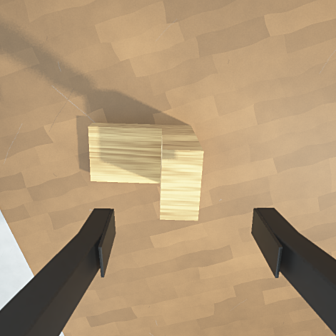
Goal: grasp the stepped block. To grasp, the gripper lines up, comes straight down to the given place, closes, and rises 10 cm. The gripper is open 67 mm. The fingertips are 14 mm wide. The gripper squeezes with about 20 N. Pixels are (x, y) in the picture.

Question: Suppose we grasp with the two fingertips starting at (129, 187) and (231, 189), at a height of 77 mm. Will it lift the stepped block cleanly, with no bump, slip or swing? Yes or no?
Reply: No
